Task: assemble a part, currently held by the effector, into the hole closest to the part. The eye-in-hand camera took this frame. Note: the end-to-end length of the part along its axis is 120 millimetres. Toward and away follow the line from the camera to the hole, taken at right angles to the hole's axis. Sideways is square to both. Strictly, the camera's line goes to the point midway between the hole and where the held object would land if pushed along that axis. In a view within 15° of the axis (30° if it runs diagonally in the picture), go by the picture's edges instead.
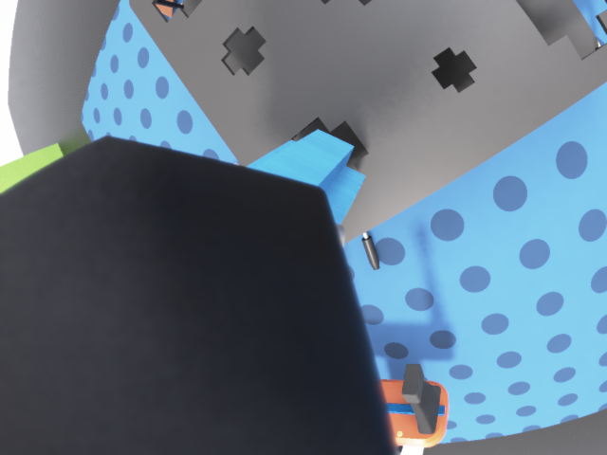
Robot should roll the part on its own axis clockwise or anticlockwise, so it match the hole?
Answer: clockwise
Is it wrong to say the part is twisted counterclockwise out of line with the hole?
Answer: No
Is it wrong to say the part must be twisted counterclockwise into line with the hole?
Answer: Yes
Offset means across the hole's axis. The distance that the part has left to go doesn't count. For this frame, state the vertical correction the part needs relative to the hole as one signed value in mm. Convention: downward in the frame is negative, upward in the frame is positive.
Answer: +4 mm
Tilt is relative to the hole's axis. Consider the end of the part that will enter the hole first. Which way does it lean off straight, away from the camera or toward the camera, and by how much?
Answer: Toward the camera, 5°
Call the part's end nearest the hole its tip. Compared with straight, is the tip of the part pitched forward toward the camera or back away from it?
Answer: The tip is pitched forward toward the camera.
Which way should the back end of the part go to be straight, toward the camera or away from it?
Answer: Toward the camera, by 5°.
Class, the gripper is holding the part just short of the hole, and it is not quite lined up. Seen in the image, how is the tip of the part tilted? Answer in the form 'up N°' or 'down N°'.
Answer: up 6°
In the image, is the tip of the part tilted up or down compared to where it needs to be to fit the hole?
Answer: up
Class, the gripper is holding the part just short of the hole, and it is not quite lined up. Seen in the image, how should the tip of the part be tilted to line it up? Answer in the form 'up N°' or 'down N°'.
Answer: down 6°
